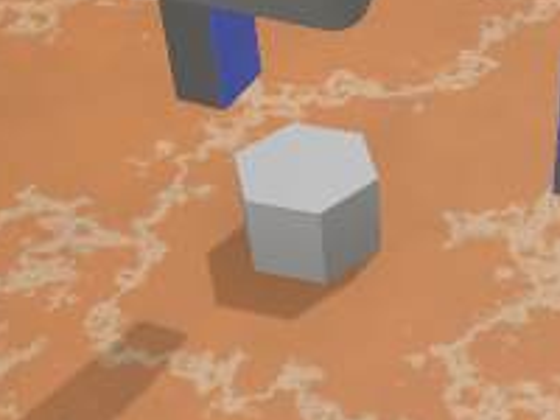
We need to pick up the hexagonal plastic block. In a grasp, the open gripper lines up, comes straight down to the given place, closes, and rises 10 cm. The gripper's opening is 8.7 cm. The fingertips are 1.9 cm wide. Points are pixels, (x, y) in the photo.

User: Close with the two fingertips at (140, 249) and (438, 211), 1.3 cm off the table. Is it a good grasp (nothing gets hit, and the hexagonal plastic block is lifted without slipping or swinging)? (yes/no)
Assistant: yes
